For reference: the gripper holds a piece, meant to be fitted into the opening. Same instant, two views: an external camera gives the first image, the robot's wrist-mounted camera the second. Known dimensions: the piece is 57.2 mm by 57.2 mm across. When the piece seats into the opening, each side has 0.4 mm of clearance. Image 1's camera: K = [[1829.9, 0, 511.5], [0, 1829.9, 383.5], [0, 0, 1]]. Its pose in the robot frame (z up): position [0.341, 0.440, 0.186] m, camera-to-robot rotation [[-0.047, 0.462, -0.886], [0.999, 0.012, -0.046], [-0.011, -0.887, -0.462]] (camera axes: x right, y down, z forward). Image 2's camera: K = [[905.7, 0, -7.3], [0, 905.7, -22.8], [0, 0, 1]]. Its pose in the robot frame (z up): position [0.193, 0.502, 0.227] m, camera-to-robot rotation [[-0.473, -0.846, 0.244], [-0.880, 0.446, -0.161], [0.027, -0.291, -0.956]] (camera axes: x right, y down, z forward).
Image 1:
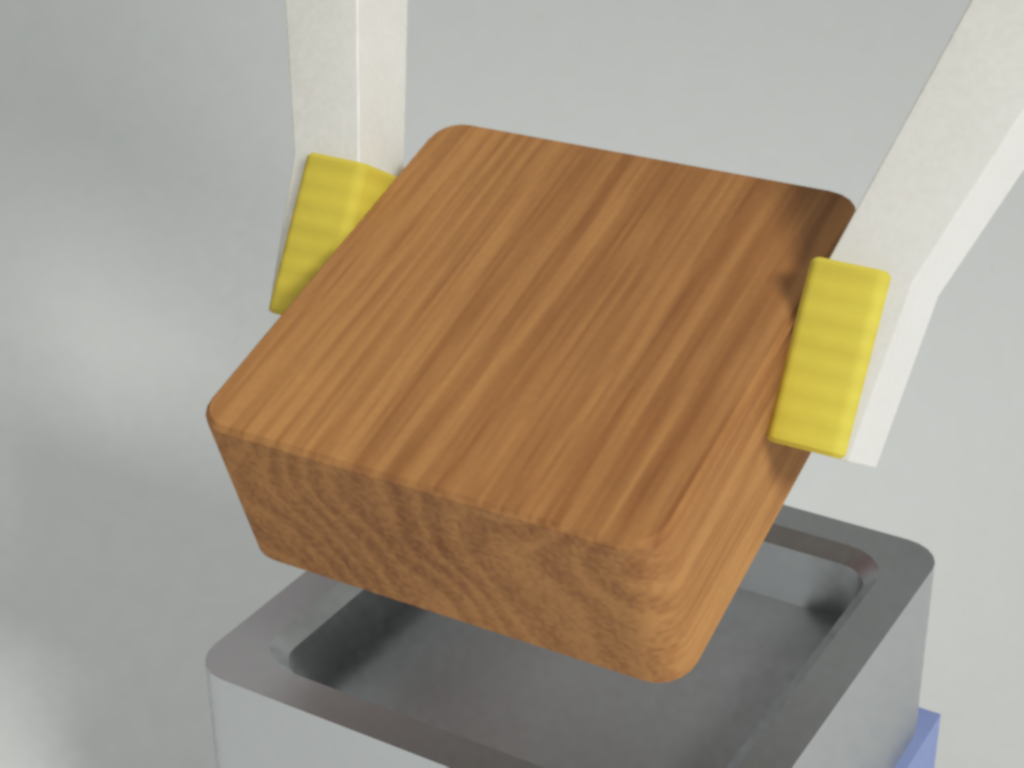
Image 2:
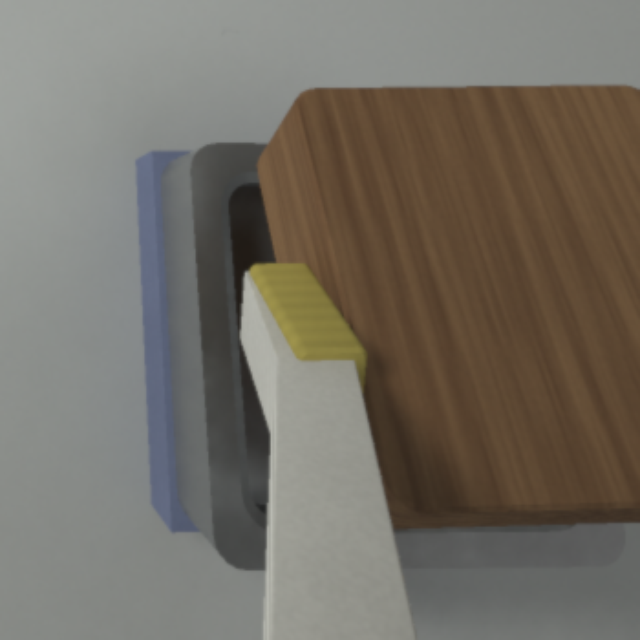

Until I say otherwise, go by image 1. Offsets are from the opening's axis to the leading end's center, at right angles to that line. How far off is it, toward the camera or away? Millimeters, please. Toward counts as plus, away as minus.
+6.1 mm

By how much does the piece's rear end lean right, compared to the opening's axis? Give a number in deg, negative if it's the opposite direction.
-9

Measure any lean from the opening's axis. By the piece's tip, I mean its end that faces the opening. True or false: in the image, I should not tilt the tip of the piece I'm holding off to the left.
False

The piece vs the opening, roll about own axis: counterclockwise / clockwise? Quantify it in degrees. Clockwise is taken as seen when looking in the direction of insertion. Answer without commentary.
1 deg counterclockwise

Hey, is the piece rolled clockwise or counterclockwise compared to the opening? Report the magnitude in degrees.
1 deg counterclockwise

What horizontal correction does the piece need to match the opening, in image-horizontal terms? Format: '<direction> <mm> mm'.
right 2.5 mm

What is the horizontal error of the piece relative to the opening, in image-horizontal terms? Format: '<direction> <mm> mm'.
left 2.5 mm

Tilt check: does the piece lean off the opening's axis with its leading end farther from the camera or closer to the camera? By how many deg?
17 deg farther

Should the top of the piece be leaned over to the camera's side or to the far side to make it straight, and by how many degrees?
To the far side, 17 degrees.
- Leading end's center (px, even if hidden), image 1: (565, 444)
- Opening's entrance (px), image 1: (583, 605)
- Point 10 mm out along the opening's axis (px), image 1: (584, 540)
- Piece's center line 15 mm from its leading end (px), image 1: (545, 355)
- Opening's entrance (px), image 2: (397, 342)
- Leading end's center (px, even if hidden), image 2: (466, 314)
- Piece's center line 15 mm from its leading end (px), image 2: (512, 285)
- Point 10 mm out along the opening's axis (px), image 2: (423, 347)
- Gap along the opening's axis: 27.5 mm
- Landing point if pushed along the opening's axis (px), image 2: (388, 305)
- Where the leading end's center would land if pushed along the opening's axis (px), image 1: (564, 632)
